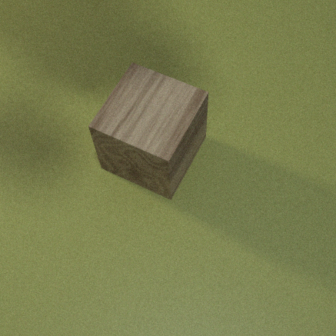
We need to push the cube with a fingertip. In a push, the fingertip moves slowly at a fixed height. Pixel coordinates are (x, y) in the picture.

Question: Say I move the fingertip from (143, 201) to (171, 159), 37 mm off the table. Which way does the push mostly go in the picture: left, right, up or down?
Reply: up

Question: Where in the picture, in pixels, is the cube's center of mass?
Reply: (152, 132)

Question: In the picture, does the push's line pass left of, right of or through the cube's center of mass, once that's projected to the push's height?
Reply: Right of it

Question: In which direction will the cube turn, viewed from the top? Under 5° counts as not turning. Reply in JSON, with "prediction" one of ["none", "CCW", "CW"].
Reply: {"prediction": "CCW"}
